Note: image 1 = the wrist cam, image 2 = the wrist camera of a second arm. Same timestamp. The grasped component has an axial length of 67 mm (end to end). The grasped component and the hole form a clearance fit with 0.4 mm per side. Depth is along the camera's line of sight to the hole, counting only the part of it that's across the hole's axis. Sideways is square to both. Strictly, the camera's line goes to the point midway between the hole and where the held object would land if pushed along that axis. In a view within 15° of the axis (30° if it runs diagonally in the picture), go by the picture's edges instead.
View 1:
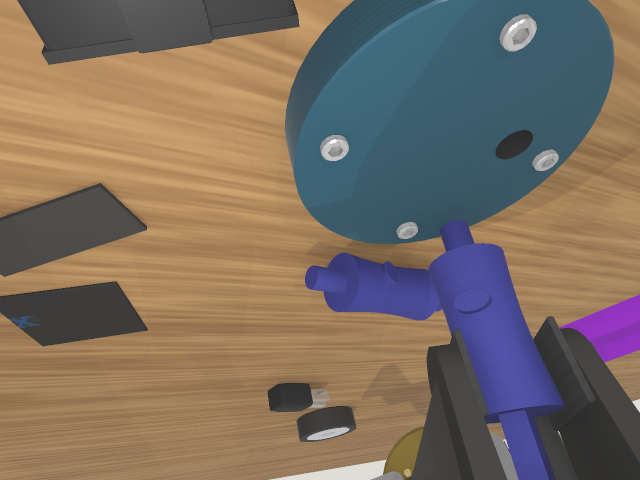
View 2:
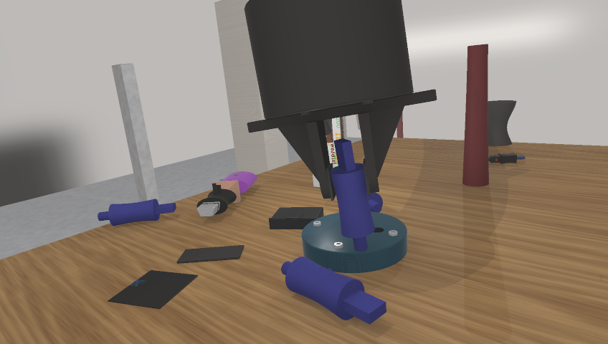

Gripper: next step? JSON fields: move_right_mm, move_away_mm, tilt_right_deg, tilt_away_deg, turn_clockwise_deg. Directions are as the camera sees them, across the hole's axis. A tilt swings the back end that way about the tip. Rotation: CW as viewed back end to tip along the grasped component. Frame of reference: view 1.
{"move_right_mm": 22.5, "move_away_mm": -20.1, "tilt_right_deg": 6, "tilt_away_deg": 1, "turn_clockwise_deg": 0}

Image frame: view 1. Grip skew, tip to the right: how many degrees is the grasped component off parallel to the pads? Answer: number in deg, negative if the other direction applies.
0
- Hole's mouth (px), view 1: (514, 145)
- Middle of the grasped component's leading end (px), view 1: (453, 227)
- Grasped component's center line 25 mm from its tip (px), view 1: (480, 307)
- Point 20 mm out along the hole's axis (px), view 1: (559, 210)
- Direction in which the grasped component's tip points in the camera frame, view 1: [-0.10, -0.84, 0.54]
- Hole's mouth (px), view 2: (377, 230)
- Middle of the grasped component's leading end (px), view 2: (361, 248)
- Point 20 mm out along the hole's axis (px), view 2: (376, 201)
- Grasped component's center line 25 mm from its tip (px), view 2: (354, 210)
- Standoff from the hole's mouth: 0.5 mm
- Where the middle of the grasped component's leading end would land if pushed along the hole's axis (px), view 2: (361, 249)
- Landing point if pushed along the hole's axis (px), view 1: (452, 226)

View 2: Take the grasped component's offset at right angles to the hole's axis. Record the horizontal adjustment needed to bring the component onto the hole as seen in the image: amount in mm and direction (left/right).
10.7 mm right

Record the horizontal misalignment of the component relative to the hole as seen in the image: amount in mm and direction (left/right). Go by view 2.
10.7 mm left

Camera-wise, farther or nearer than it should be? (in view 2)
Nearer

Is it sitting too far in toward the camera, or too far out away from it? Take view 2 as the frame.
Too far in toward the camera
